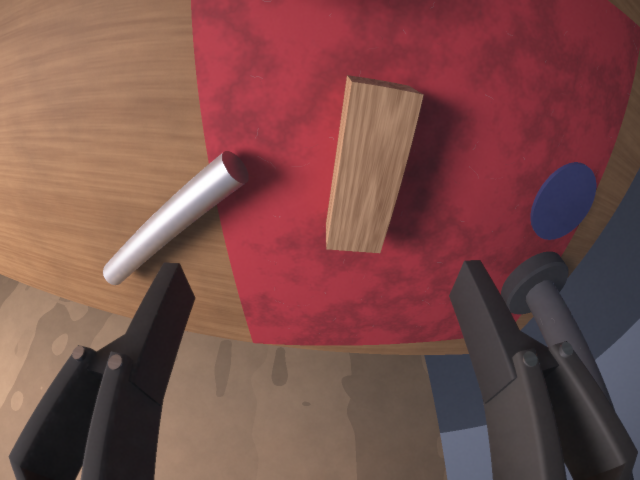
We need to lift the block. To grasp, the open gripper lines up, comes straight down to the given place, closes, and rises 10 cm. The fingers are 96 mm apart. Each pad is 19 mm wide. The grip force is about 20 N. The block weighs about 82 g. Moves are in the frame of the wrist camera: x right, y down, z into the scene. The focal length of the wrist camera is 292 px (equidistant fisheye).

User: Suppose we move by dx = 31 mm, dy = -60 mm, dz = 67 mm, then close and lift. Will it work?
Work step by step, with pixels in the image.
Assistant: Open fingertips: (291, 161) and (449, 165)
Their height above the table: 33 mm
Way in: clear.
Between the pads: nothing. They close 3 mm short of it.
Answer: No
